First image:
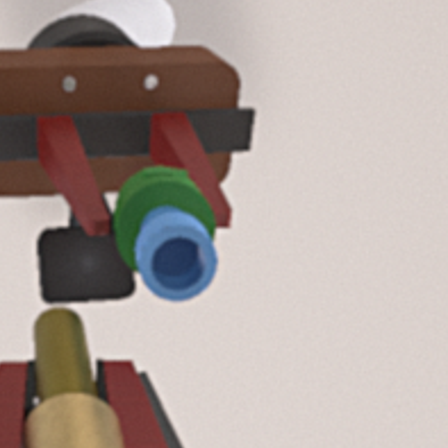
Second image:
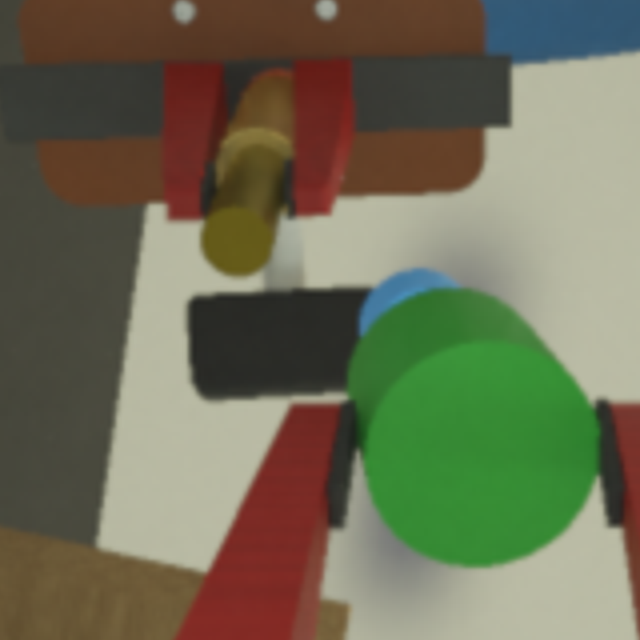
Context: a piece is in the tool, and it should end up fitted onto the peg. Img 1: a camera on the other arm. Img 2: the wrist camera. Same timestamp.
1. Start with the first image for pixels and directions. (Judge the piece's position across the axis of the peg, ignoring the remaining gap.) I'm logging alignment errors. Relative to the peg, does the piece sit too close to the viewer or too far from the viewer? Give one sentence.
It sits too close to the viewer.

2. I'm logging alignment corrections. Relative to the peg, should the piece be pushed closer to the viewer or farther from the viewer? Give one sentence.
It should be pushed farther from the viewer.

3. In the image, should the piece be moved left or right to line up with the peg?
Left

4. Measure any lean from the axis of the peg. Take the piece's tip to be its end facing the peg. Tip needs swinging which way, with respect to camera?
Away from the camera.

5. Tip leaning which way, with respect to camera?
Toward the camera.

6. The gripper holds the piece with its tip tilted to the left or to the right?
The tip is tilted to the left.

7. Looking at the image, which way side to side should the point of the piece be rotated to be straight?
Right
